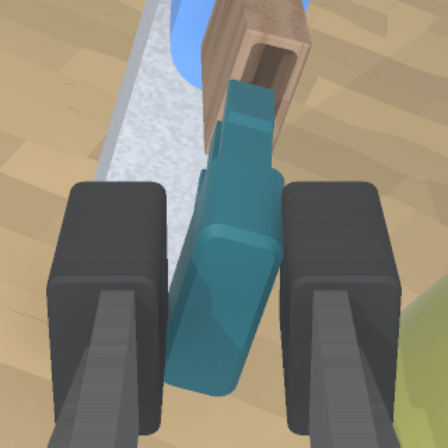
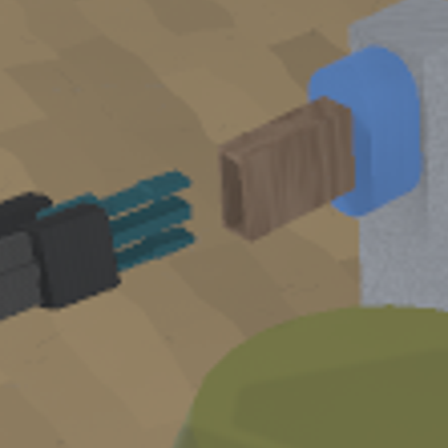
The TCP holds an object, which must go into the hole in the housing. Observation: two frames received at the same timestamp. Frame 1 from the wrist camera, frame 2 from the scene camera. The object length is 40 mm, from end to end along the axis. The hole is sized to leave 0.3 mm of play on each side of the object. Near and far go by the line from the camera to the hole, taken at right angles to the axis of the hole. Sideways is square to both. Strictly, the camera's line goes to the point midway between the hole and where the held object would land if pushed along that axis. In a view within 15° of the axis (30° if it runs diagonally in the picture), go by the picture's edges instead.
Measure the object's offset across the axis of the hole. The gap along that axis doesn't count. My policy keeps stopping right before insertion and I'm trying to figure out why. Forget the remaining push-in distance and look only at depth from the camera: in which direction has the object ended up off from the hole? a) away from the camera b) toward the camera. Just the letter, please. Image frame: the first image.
b
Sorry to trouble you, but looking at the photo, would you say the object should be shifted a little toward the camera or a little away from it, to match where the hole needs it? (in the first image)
away
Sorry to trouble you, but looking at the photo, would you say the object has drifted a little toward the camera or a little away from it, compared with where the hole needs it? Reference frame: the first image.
toward
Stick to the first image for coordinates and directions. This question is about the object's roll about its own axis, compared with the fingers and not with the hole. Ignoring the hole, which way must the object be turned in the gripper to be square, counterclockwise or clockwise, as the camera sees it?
It must be turned counterclockwise in the gripper.
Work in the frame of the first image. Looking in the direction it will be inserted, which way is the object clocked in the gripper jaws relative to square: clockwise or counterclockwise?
Clockwise
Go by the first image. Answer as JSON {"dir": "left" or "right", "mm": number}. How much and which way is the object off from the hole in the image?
{"dir": "left", "mm": 3.7}
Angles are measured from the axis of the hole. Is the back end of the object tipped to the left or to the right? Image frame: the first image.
left
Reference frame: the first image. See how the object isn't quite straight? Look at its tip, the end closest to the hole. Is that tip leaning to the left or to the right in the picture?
Right
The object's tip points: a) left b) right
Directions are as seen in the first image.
b
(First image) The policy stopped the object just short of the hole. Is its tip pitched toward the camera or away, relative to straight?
Its tip is pitched away from the camera.
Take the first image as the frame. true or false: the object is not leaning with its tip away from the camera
false
